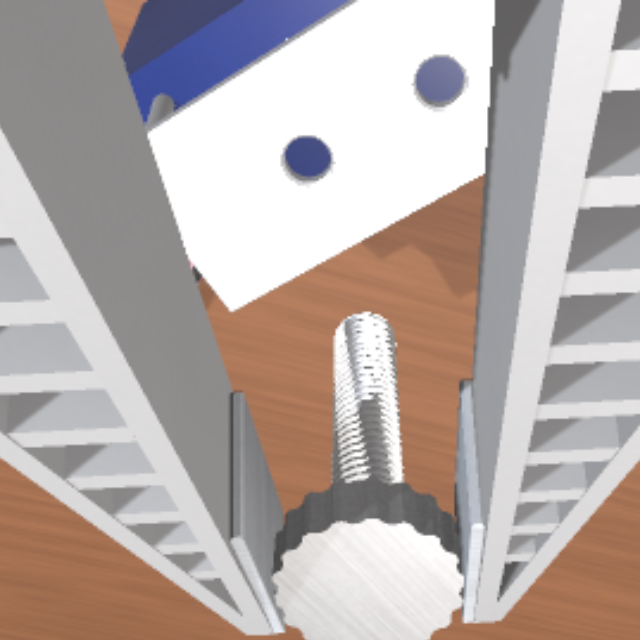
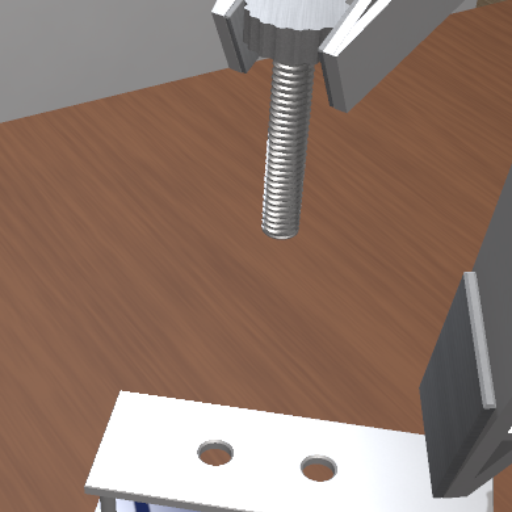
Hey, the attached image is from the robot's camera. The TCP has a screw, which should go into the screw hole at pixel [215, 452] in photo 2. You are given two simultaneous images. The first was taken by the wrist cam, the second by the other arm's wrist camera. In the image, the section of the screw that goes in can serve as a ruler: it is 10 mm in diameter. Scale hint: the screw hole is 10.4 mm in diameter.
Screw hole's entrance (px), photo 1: [307, 161]
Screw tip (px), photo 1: [365, 337]
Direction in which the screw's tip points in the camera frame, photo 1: [-0.05, -0.70, 0.71]
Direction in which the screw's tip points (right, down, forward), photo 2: [-0.04, 0.69, 0.72]
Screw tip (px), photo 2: [280, 229]
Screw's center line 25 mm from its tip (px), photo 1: [366, 432]
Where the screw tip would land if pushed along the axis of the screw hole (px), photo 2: [261, 456]
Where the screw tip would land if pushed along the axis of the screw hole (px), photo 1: [361, 122]
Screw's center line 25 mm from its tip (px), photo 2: [287, 141]
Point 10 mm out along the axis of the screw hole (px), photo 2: [216, 430]
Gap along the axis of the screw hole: 85 mm

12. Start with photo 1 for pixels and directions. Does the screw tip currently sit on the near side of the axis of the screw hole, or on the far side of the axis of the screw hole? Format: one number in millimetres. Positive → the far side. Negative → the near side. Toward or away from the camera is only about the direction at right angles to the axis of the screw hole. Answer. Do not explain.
-9

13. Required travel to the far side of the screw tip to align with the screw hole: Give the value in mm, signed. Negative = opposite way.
9
